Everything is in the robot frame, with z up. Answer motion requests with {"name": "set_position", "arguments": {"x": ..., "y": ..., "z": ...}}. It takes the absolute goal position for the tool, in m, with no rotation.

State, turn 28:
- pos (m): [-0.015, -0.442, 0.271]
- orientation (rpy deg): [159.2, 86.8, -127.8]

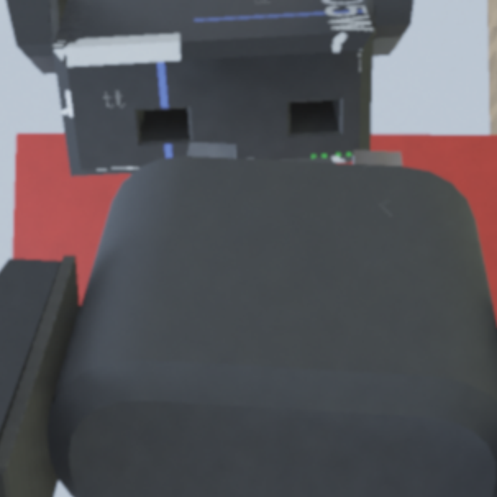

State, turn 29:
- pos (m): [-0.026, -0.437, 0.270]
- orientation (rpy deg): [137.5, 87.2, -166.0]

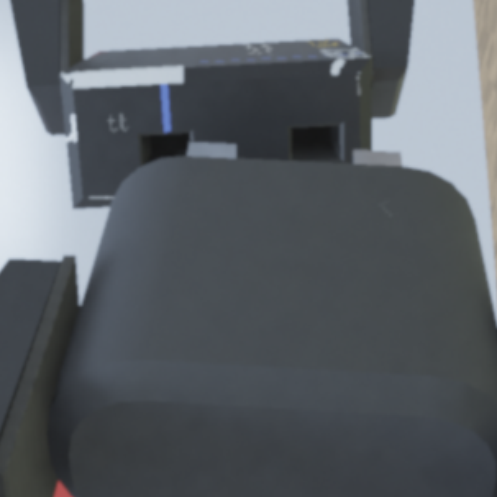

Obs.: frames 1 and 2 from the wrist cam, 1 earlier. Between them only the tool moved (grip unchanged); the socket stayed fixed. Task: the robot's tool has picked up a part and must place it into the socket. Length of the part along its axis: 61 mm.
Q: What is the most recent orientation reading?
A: [137.5, 87.2, -166.0]
